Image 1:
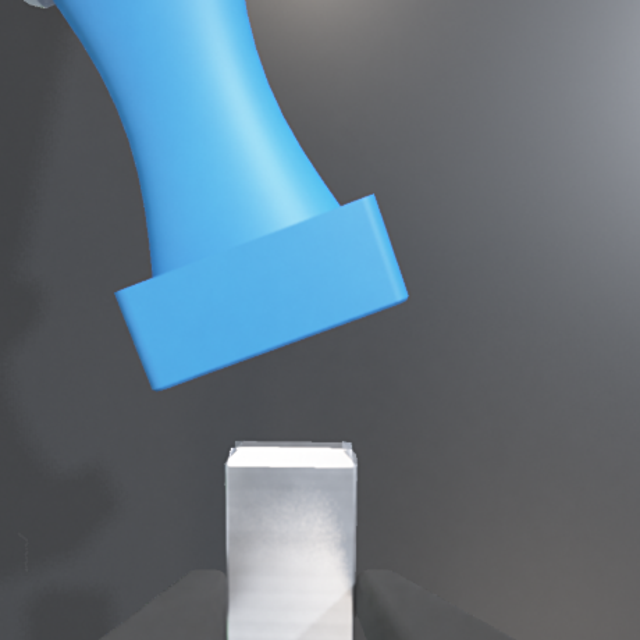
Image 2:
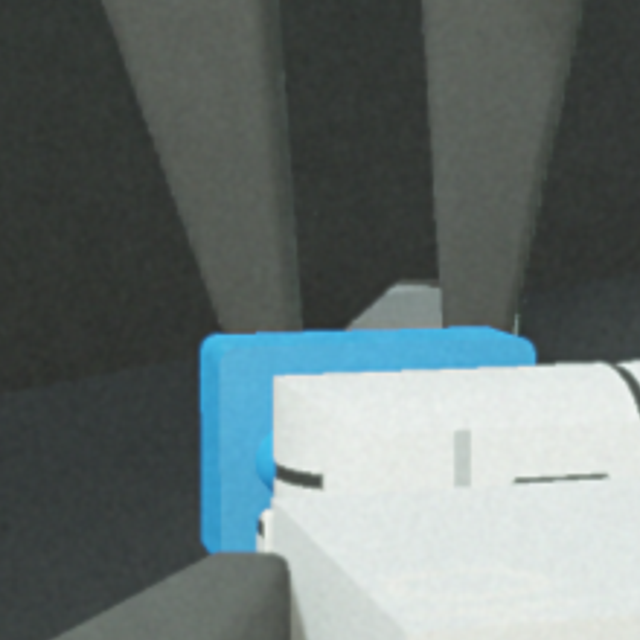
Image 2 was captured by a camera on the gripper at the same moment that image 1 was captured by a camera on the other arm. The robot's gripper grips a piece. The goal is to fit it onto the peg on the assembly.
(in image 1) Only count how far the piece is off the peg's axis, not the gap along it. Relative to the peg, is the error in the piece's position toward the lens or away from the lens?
Toward the lens

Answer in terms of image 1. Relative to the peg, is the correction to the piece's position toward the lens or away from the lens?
Away from the lens

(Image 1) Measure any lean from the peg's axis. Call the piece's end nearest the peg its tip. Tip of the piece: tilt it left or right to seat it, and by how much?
Left by 20°

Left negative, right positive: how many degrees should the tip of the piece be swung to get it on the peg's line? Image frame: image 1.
-20°

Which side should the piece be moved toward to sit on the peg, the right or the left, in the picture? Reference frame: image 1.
right

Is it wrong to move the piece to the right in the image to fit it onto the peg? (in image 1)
No

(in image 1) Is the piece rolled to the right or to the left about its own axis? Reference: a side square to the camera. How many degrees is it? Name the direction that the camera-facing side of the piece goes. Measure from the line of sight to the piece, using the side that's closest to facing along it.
3° left
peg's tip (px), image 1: (291, 445)
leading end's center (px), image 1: (280, 337)
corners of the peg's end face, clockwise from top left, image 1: (235, 439), (351, 440), (351, 451), (230, 449)
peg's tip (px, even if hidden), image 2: (357, 472)
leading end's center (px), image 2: (353, 436)
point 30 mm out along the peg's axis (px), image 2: (308, 548)
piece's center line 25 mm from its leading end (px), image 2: (430, 488)
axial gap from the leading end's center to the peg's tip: 0.0124 m
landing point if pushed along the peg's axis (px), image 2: (370, 413)
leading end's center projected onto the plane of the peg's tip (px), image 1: (280, 455)
